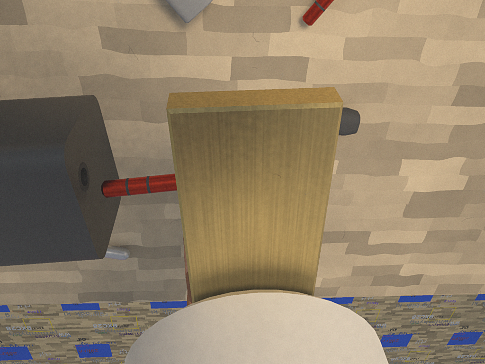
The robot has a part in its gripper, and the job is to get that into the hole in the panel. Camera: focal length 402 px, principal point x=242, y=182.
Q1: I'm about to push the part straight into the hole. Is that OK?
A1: No. Tilt the part's back end 2.1 deg down in the image, pivoting on its leading end. Move the part 5 mm up in the image and 6 mm toward the camera. Then push it straight in.
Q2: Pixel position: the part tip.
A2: x=103, y=189
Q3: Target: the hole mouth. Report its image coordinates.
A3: x=84, y=176
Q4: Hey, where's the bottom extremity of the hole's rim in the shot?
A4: x=84, y=186
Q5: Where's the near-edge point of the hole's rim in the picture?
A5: x=80, y=177
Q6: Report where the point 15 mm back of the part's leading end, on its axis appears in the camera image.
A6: x=144, y=185
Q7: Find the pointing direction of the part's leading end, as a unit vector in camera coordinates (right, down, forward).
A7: [-0.99, 0.10, -0.01]
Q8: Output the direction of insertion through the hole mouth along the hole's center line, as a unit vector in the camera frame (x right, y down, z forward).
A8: [-1.00, 0.07, -0.03]
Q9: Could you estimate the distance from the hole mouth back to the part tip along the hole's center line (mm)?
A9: 5
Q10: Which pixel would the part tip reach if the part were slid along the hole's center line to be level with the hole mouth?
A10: x=90, y=190
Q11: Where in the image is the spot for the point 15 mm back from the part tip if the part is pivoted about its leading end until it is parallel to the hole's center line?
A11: x=144, y=186
